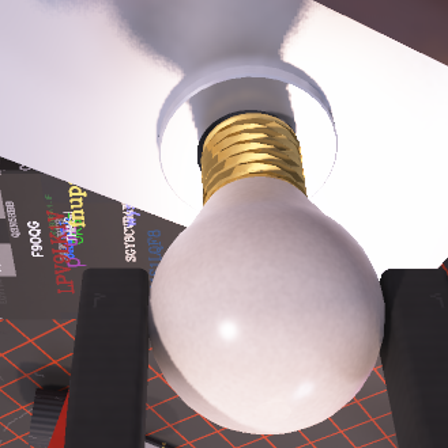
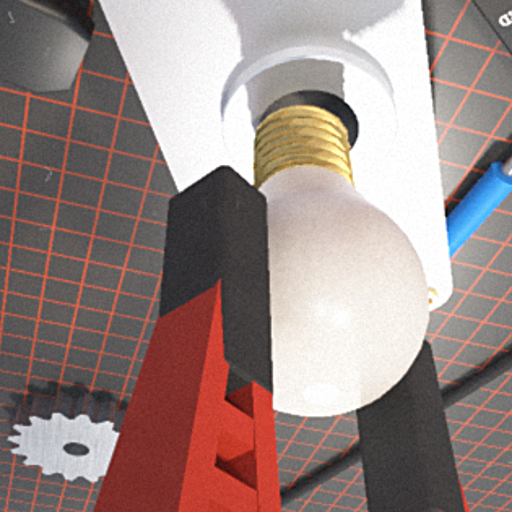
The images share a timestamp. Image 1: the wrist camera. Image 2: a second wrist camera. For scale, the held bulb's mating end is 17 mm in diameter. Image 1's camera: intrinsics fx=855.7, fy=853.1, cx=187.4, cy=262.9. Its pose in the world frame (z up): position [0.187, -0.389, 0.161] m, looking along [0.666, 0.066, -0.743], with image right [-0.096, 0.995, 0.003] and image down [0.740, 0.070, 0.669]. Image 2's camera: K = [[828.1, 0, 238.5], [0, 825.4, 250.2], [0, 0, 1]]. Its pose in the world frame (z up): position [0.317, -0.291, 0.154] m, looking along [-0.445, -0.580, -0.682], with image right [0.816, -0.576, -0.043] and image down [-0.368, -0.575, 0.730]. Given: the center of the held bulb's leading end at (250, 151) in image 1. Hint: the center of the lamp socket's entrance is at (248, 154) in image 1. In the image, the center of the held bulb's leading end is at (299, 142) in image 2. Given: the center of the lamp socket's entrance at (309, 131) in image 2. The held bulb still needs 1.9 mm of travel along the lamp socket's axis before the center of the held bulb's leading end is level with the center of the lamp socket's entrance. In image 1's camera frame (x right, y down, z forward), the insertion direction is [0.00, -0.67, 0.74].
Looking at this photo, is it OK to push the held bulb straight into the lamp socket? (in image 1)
No. Tilt the held bulb's tail end 3 degrees nearer to the camera, pivoting on its leading end. Move the held bulb 2 mm further from the camera. Then slide it straight in.
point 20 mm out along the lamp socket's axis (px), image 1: (255, 228)
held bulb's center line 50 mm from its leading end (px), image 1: (271, 393)
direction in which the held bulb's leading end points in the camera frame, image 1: [0.00, -0.71, 0.71]
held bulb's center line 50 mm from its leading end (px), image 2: (319, 376)
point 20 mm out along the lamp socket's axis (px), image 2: (310, 211)
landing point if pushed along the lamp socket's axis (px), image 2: (299, 135)
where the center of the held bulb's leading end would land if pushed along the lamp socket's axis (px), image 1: (250, 145)
